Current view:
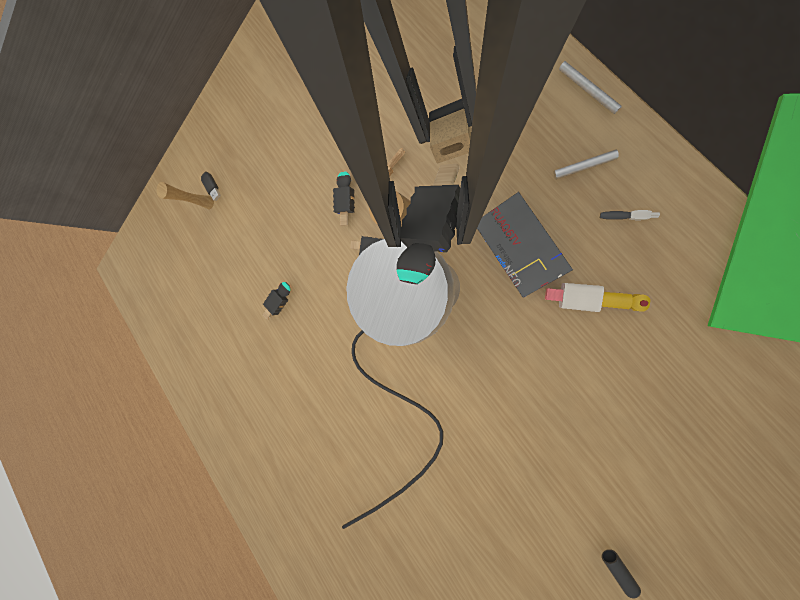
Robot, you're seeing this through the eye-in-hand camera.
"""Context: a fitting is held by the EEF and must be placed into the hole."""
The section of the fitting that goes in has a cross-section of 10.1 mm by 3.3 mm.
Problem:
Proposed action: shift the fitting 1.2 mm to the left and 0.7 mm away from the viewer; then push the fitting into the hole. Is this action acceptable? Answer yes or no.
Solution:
No. That move goes the wrong way. Tilt the fitting's back end 20° to the right and 5° toward the viewer, pivoting on its tip. Twist it 4° clockwise, as seen from its back end. Move the fitting 1.2 mm to the right and 0.7 mm away from the viewer. Then push it straight in.
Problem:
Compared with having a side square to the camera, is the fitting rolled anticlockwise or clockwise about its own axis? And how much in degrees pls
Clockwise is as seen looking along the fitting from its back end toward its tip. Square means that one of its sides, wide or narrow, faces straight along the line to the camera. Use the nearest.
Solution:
anticlockwise, 34°
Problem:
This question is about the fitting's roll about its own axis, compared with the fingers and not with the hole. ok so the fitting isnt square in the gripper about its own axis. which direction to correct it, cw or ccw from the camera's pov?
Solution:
cw
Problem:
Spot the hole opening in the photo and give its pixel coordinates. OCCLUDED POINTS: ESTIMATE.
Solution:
(451, 149)
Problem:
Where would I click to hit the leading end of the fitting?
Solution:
(449, 166)
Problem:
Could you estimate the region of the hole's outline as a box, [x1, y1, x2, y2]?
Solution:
[439, 142, 463, 155]
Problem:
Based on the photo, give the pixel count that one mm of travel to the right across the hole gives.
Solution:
2.1
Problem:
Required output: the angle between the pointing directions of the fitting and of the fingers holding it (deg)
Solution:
97°
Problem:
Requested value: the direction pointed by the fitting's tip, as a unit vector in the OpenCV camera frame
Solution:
[0.33, -0.93, 0.17]
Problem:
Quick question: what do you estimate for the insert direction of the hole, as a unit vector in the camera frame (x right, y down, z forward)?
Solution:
[0.01, -0.94, 0.33]
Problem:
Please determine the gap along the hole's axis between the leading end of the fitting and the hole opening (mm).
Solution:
11.2 mm
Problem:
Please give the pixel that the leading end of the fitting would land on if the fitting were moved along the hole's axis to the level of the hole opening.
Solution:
(448, 148)
